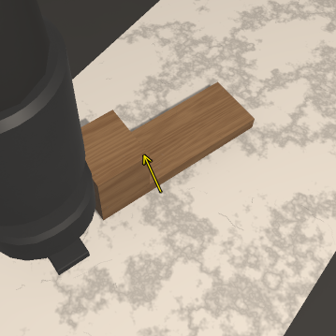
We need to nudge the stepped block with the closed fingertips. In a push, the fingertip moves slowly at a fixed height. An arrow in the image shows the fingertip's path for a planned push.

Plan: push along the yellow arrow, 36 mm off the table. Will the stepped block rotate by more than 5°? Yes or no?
No
